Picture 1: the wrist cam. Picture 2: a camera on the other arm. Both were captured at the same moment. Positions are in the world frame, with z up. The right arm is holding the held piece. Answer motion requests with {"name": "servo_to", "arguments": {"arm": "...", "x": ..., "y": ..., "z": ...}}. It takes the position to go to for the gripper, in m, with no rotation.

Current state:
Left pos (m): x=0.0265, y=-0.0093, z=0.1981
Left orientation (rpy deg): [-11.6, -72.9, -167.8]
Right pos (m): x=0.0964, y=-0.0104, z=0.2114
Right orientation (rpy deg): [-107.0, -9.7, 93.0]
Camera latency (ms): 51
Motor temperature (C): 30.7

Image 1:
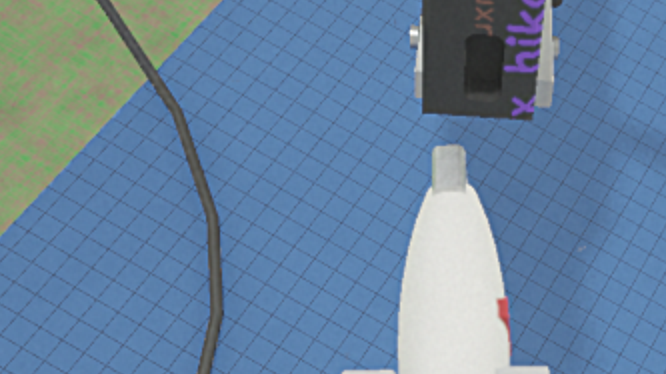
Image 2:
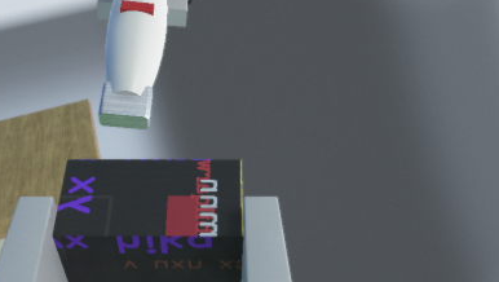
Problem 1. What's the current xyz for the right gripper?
x=0.0964, y=-0.0104, z=0.2114
